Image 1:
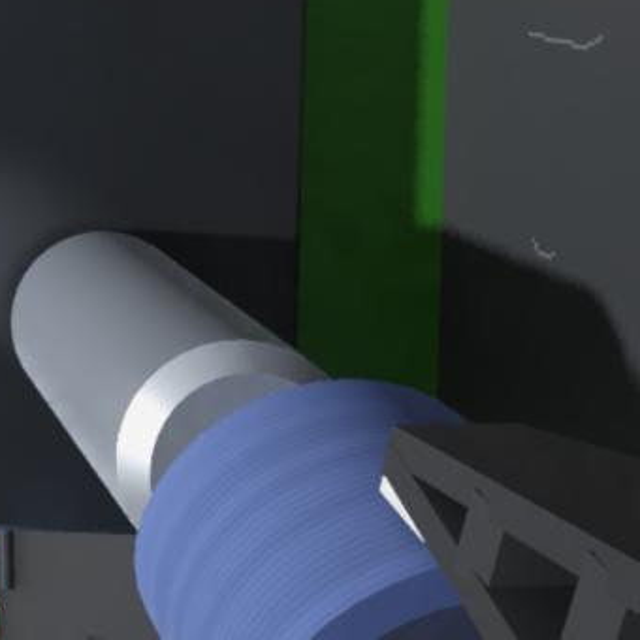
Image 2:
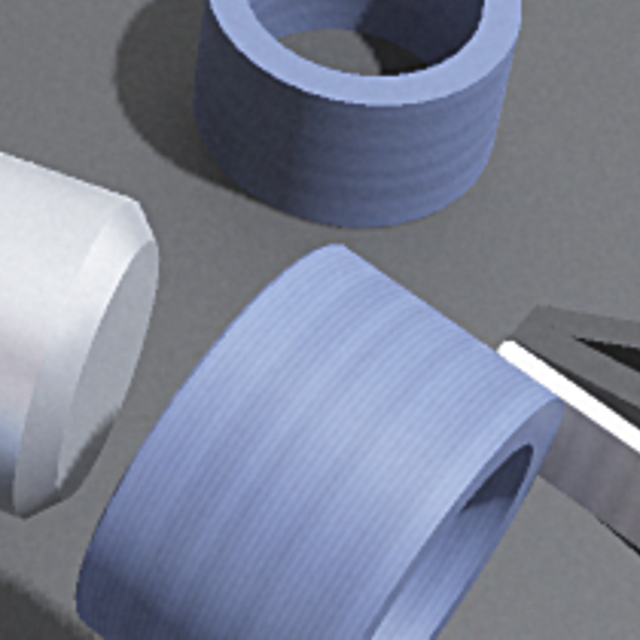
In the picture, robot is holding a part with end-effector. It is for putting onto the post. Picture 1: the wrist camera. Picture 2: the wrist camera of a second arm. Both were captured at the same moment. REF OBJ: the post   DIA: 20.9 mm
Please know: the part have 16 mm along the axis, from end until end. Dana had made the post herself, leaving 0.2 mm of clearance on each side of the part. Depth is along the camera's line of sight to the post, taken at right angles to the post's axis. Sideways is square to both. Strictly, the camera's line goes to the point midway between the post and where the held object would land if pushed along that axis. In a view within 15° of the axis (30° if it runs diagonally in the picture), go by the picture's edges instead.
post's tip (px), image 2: (109, 369)
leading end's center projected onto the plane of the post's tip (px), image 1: (266, 484)
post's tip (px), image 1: (252, 474)
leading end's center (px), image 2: (214, 431)
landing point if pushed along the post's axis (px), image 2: (104, 389)
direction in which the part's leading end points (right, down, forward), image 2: [-0.77, -0.50, 0.41]
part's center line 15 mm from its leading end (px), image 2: (413, 581)
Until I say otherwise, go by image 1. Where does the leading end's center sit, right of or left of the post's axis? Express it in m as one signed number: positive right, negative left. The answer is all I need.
+0.0003
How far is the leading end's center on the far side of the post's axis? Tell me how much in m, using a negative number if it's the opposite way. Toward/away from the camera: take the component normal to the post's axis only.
+0.0014
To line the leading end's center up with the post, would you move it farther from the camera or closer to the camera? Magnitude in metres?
closer, 0.0014 m
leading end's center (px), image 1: (313, 532)
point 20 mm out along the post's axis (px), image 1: (395, 621)
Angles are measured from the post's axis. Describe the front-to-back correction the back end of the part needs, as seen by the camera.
Leaning toward the camera
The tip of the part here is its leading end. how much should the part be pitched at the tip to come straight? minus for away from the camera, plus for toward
-15°
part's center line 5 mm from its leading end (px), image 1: (353, 586)
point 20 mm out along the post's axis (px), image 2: (414, 483)
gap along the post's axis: 0.0074 m
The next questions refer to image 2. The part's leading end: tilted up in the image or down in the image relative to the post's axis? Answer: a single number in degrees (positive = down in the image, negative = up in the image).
-16
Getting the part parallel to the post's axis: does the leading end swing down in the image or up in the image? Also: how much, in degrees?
down, 16°
